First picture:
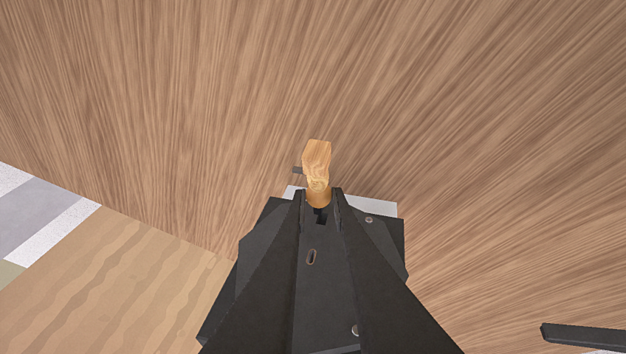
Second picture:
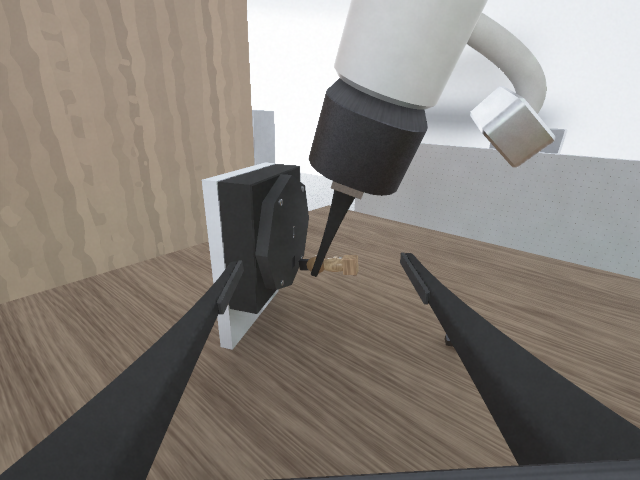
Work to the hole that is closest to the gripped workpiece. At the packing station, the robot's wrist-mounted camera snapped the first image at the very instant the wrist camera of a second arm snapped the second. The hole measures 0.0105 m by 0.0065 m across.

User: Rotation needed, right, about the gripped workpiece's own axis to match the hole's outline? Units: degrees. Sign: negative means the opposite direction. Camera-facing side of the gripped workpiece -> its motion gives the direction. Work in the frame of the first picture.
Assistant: 2
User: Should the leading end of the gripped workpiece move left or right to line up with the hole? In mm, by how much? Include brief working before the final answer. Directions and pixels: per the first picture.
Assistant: Tip at (319, 209), hole at (322, 218)
Gap along the axis ≈ 5.3 mm
Pushed straight in, it lands at (319, 214)
Its miss has a component of 2.9 px left
Scale that way ≈ 1.5 px/mm
Offset = 2.9 / 1.5 = 1.9 mm
=> right, 1.9 mm
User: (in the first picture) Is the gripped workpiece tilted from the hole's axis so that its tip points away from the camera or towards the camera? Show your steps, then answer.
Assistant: Tip at (319, 209)
50 mm back along its center line: (316, 153)
If it were straight, that would be at (320, 145)
The difference has a component of 7.7 px towards the camera
At about 1.08 px/mm, that's 7.7 / 1.08 = 7.1 mm
Its tail end leans asin(7.1 / 50) = 8° that way, so its tip points away from the camera
=> away
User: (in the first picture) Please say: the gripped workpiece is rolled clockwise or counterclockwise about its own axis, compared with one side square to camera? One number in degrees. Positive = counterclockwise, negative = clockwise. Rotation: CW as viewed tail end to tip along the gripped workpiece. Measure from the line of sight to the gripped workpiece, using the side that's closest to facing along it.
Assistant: -17
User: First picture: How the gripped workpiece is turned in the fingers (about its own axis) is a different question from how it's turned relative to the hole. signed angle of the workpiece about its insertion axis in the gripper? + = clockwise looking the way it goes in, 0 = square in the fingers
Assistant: +17°
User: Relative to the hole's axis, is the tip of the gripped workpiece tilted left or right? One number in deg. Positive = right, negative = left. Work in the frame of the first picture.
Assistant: 2
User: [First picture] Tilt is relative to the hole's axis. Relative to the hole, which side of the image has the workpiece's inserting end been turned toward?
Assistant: Right
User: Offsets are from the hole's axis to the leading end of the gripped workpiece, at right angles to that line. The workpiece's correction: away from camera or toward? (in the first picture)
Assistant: Toward the camera.
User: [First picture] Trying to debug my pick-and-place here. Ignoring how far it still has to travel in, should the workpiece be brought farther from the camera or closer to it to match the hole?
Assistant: Closer
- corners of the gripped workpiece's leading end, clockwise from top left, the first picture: (317, 203), (324, 204), (321, 215), (314, 214)
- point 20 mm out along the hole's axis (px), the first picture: (322, 197)
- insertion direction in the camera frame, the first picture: [-0.02, 0.76, 0.65]
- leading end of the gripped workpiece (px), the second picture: (300, 264)
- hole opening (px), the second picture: (293, 262)
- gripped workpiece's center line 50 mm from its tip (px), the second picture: (353, 264)
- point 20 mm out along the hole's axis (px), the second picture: (314, 265)
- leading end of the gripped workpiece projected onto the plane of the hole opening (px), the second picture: (294, 263)
